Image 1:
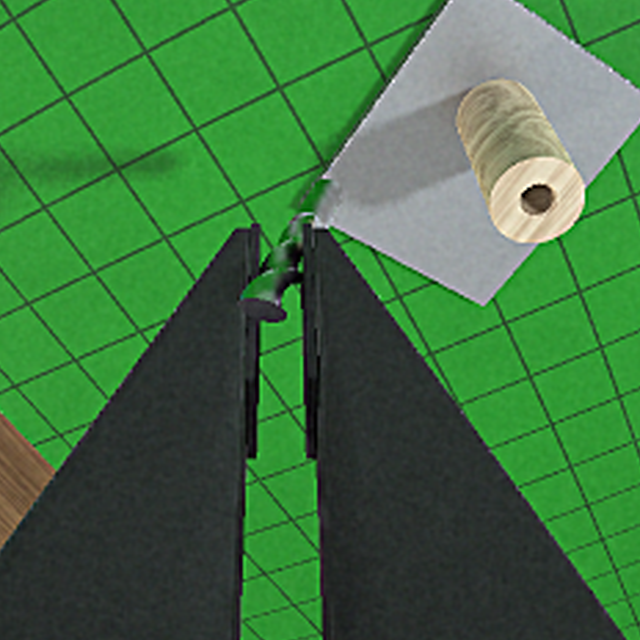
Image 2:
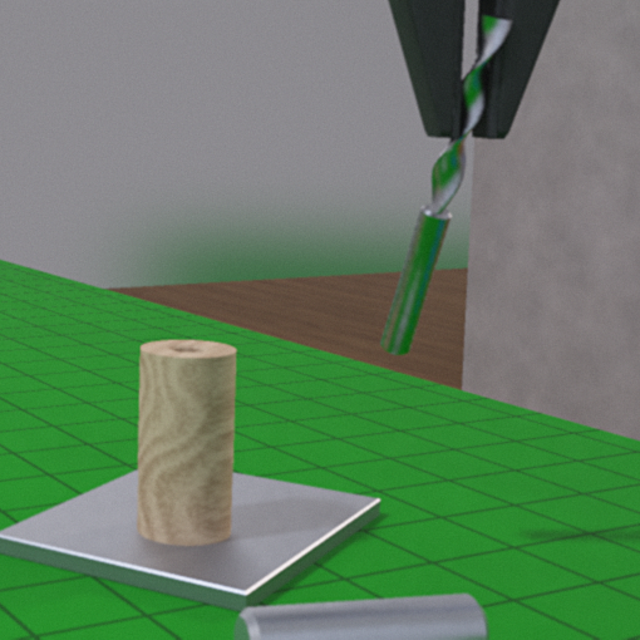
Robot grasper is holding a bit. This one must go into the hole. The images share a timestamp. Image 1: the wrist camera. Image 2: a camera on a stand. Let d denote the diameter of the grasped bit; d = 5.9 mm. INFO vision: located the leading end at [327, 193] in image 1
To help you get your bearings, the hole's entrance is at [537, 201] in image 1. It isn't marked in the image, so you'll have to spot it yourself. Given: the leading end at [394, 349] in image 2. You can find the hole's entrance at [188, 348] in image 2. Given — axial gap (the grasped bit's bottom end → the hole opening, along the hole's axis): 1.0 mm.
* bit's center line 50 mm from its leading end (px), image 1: [286, 266]
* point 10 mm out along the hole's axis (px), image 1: [550, 228]
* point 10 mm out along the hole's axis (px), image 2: [189, 299]
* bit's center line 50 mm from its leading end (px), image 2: [465, 114]
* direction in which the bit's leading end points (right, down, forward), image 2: [-0.16, 0.89, 0.43]
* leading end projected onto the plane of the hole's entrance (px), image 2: [394, 354]
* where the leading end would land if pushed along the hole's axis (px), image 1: [326, 191]
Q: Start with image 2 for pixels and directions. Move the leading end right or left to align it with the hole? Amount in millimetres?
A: left, 41 mm
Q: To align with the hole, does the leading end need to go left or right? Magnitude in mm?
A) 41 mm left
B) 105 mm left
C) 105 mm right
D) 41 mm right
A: A
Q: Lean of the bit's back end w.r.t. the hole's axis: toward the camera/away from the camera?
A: toward
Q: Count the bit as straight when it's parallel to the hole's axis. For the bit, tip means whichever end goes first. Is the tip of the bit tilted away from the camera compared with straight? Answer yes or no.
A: yes
